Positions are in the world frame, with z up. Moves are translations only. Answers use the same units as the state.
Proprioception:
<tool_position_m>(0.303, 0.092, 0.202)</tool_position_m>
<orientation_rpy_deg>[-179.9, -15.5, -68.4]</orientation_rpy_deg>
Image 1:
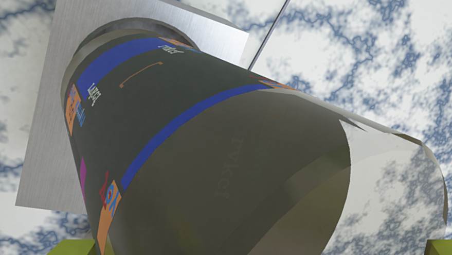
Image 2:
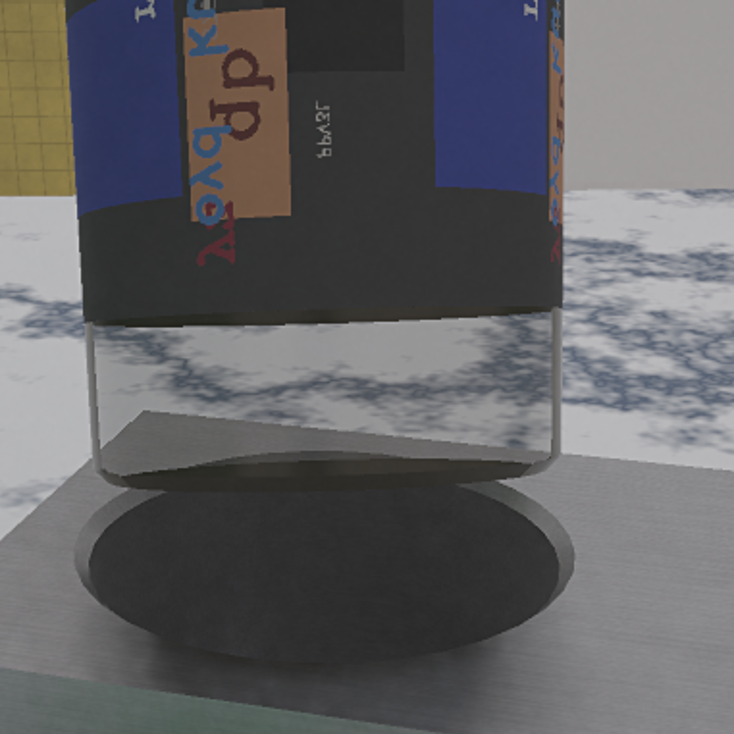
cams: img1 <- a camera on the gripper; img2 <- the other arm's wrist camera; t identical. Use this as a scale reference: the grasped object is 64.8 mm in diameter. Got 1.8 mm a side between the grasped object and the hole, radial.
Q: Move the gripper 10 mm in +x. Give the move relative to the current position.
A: (0.010, 0.000, 0.000)
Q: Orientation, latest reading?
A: [-179.9, -15.5, -68.4]
